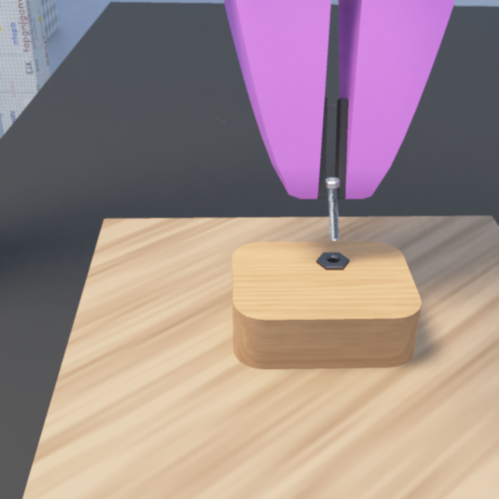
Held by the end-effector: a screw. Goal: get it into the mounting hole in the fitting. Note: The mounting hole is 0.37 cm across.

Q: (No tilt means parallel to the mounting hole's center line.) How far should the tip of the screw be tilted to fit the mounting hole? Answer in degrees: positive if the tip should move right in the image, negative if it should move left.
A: -6°
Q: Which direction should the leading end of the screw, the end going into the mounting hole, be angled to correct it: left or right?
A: left
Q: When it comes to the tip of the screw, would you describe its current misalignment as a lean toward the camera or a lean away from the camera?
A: Toward
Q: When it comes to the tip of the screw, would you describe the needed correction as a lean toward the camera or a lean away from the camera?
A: Away
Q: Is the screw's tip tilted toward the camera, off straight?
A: Yes.
